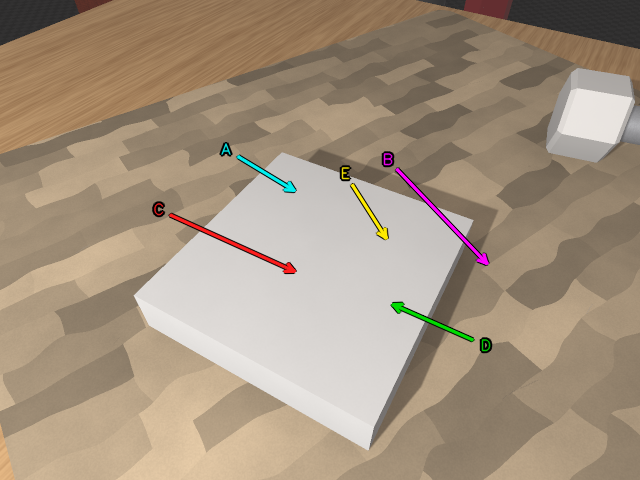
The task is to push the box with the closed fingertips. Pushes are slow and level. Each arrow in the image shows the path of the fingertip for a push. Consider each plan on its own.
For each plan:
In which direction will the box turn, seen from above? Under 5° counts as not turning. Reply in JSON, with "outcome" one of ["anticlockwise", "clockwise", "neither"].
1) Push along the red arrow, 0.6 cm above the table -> {"outcome": "neither"}
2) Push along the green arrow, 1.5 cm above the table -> {"outcome": "neither"}
